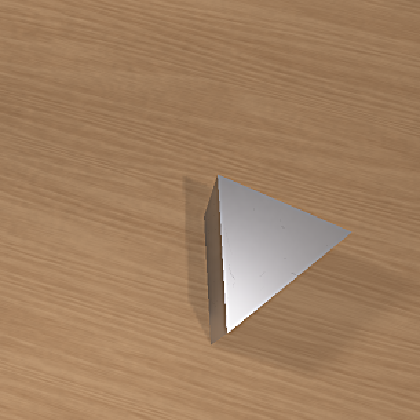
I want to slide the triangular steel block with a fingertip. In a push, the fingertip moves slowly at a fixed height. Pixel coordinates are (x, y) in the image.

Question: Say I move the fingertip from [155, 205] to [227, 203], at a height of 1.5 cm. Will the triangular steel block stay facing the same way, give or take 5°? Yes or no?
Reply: No

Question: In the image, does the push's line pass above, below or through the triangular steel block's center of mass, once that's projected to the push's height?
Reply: Above it

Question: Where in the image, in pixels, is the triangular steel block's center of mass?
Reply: [252, 260]
